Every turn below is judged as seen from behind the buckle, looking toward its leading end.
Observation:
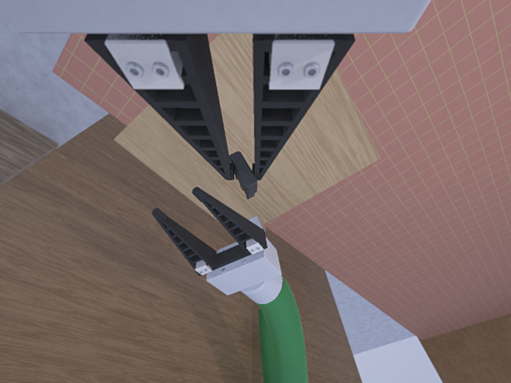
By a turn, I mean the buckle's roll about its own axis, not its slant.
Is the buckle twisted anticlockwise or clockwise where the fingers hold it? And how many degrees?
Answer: anticlockwise, 28.7°
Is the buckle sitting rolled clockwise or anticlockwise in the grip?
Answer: anticlockwise
